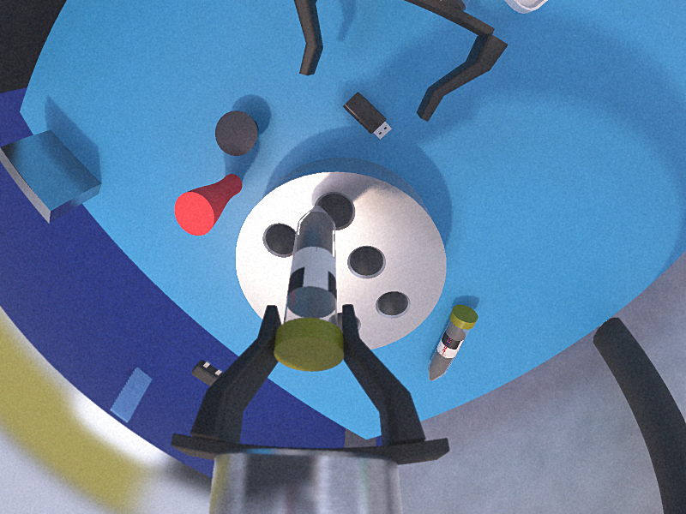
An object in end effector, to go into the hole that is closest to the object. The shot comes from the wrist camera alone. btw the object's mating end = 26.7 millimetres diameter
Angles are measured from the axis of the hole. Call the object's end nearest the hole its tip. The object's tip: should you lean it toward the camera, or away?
away

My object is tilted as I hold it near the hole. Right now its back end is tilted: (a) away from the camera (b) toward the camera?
a

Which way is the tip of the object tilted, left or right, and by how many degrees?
Left, 8.4 degrees

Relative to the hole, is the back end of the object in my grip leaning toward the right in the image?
Yes

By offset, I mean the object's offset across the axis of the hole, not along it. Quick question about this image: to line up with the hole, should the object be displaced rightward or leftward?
It should be displaced rightward.
